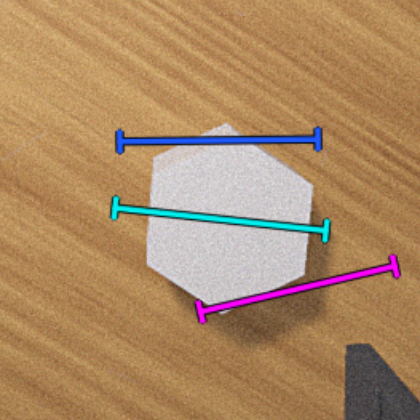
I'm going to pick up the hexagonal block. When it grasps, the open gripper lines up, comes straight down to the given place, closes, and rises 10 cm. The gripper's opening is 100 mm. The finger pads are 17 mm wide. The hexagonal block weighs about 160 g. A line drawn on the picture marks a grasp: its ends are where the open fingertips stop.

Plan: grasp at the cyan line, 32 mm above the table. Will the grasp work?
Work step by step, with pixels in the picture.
Open fingertips: [115, 207] and [325, 230]
Way in: clear.
The fingers overlap it by 7 mm from their tips.
Width at the pads: 72 mm
Once gripped, the pads press on it head-on.
Weight: about 160 g
Center of mass: [224, 212], 1 mm horizontally from the middle of where it's gripped
The pads can hold that.
Answer: Yes
